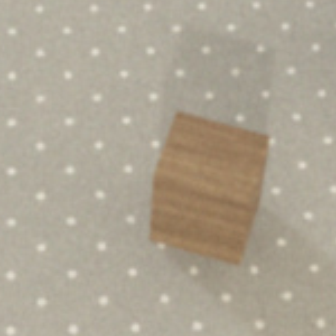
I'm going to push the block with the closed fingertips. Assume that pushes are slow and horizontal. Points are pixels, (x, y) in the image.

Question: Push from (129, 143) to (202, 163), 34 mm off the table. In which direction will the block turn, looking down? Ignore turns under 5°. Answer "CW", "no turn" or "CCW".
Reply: CW
